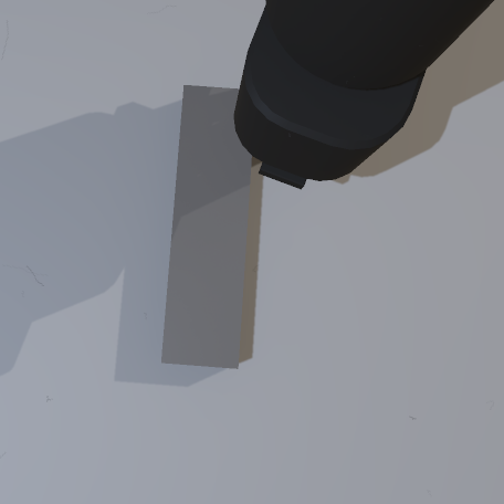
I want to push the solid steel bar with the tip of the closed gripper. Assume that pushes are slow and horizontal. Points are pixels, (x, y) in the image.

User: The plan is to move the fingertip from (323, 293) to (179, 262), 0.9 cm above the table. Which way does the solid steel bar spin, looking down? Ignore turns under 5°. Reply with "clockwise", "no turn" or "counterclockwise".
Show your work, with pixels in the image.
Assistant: In the image, it goes mostly left.
The center of mass is at (209, 225).
The push's line passes below the center of mass.
Pushing left, below the center of mass, turns it clockwise.
Answer: clockwise
